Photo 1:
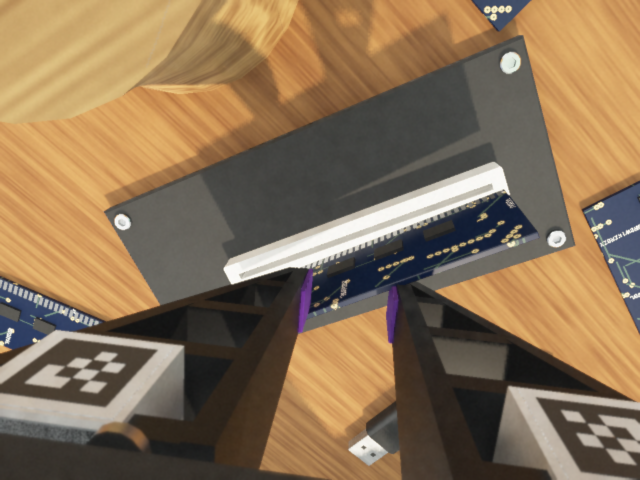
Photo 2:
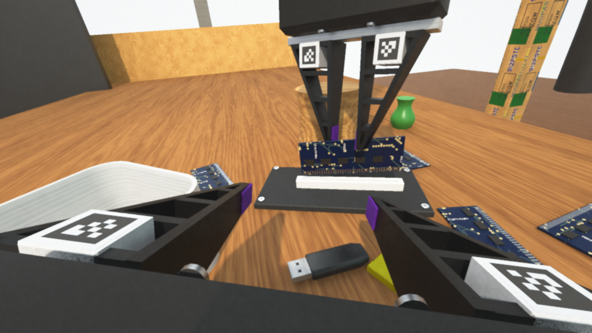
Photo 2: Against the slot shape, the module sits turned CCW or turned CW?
CCW
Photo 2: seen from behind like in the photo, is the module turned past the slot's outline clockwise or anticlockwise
anticlockwise
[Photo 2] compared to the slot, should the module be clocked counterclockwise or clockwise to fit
clockwise
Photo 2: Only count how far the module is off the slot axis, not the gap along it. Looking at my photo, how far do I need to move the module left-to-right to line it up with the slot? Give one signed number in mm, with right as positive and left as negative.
-1 mm
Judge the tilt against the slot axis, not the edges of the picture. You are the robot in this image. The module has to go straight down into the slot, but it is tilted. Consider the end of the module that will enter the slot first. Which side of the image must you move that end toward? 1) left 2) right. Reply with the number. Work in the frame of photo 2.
1
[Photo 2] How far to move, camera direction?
1 mm away from the camera.
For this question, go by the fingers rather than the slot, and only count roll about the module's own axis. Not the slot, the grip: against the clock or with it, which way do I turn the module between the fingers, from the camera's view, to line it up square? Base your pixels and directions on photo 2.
with
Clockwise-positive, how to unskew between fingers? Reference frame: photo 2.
+29.5°
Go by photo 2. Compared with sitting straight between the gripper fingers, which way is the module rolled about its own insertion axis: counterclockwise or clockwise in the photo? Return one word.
counterclockwise
